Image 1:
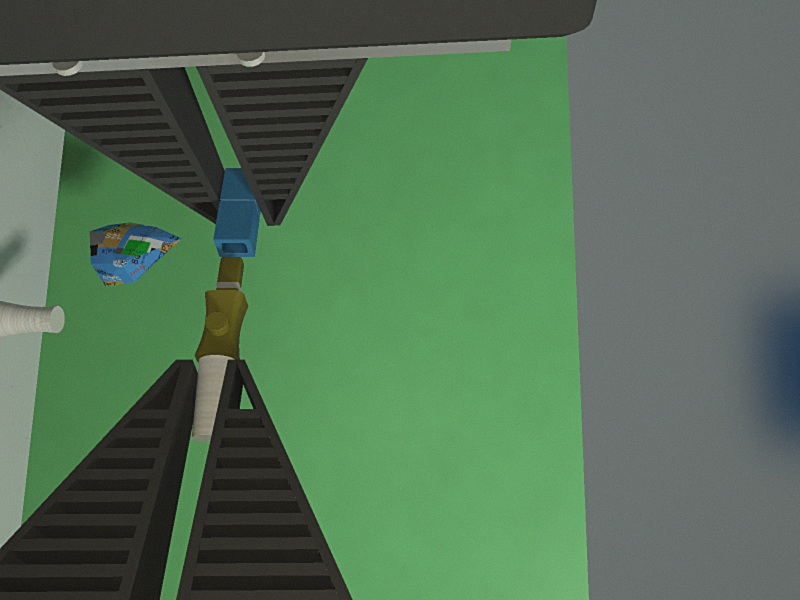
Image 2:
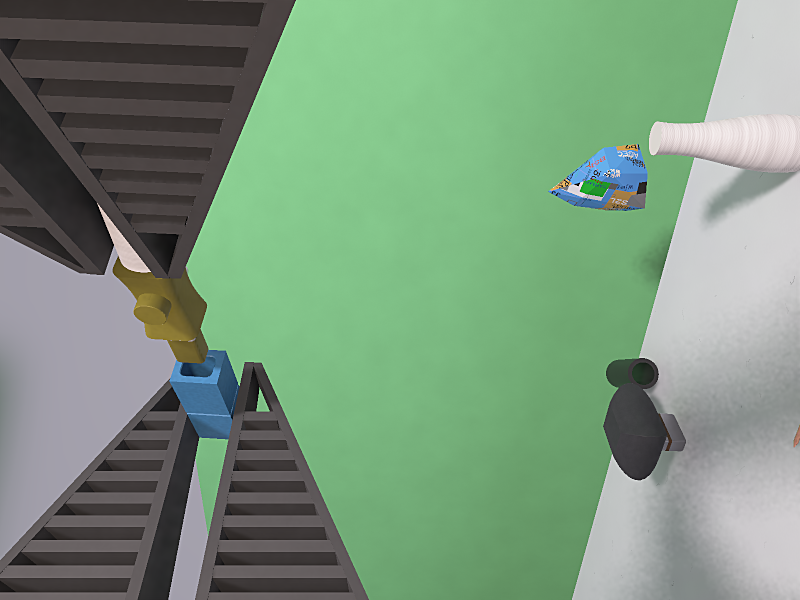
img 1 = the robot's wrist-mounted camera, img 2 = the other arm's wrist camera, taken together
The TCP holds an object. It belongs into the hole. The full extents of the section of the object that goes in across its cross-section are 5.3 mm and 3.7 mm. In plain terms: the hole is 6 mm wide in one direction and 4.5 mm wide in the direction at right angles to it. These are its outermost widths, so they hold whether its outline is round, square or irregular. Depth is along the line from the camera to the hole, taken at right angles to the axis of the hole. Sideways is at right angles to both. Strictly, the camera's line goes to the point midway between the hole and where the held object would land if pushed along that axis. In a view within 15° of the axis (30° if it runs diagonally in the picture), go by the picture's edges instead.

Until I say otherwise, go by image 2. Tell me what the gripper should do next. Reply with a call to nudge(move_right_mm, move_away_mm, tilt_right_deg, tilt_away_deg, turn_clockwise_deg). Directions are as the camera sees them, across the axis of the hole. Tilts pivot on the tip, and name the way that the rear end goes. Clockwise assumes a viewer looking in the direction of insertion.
nudge(0.0, 0.0, 0, 0, 0)
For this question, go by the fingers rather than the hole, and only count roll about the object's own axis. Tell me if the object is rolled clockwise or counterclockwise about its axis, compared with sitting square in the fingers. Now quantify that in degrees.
0 deg
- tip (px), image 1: (232, 261)
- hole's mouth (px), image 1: (234, 248)
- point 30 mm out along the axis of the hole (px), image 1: (218, 356)
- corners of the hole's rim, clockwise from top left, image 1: (220, 243), (244, 243), (248, 253), (224, 253)
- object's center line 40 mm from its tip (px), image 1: (210, 414)
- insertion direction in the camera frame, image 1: [-0.01, -0.85, 0.53]
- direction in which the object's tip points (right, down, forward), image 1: [-0.01, -0.85, 0.53]
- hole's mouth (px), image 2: (198, 365)
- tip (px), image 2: (193, 354)
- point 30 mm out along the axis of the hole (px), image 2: (150, 261)
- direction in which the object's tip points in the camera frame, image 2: [0.01, 0.62, 0.79]
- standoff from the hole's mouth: 3.8 mm
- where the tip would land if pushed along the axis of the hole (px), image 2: (198, 365)
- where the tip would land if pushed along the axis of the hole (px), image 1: (234, 248)
